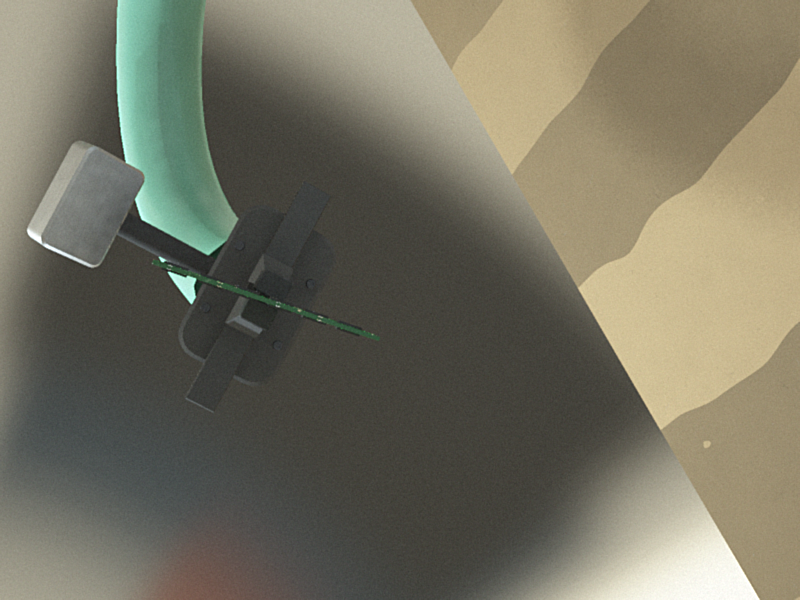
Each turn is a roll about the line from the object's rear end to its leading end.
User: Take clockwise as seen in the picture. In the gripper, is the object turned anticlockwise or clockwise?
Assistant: Anticlockwise

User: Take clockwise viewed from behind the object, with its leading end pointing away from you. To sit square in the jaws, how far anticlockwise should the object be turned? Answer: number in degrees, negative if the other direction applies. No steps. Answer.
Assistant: +9
